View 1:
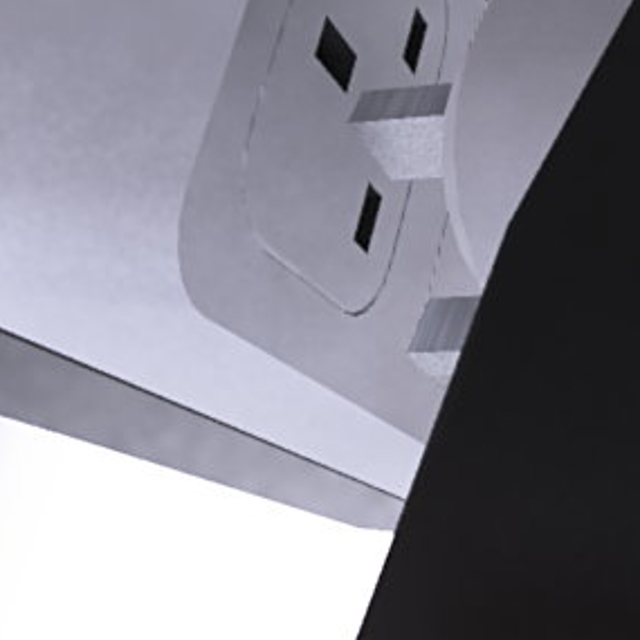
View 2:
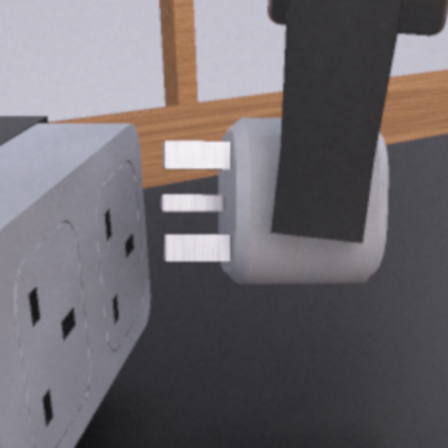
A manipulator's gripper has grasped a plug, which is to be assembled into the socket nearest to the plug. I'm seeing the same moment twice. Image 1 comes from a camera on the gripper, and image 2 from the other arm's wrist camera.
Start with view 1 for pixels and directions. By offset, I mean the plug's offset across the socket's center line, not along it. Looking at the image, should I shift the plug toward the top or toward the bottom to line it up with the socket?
Shift it toward the top of the image.
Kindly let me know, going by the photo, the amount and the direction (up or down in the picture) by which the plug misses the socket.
Down, 9 mm
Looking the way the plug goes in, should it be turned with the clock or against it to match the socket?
Against it
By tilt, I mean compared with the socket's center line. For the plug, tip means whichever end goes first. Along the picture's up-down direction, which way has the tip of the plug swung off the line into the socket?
Downward
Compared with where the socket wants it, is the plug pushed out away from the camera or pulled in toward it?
Pulled in
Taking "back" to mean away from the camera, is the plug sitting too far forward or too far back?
too far forward
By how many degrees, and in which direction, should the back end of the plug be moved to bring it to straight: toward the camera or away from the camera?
13°, away from the camera
